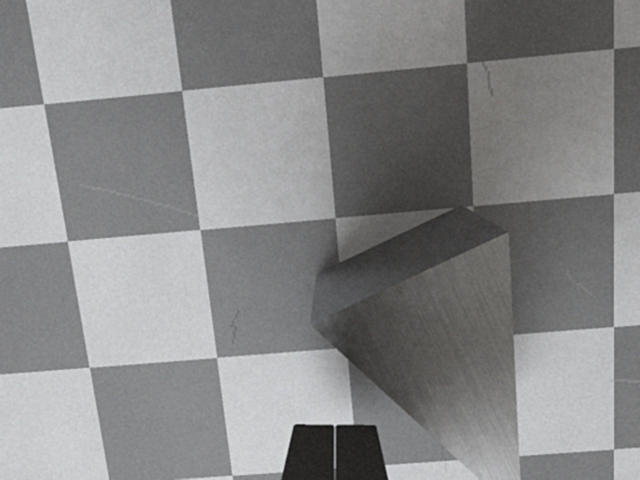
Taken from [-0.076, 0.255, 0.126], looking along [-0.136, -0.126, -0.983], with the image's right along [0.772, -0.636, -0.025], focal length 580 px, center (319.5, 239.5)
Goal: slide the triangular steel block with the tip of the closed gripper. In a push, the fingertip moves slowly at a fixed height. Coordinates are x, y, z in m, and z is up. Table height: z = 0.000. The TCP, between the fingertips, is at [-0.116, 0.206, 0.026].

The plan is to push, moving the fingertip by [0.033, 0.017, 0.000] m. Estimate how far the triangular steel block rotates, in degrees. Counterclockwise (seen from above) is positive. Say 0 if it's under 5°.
-43
